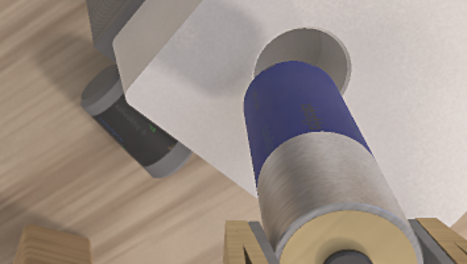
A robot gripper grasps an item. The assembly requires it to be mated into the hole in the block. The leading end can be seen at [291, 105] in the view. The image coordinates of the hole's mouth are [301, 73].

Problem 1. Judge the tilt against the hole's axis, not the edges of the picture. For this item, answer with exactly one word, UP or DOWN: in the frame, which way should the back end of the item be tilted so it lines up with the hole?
DOWN

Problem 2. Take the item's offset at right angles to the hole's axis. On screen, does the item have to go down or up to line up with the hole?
Up

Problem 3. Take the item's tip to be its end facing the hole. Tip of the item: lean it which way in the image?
Left
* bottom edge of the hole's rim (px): [296, 117]
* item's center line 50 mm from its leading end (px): [329, 217]
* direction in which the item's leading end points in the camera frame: [0.16, -0.31, 0.94]
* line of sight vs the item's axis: 19°
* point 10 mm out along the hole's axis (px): [315, 90]
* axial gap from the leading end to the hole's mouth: 9 mm
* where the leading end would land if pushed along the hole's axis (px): [279, 89]
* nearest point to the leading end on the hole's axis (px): [314, 88]
